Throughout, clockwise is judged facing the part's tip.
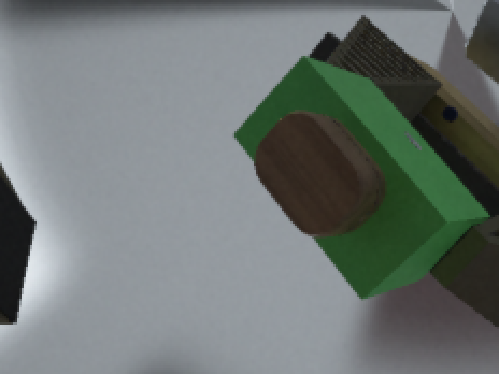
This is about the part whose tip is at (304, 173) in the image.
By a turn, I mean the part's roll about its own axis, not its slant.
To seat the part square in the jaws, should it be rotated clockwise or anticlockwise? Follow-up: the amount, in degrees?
5° anticlockwise
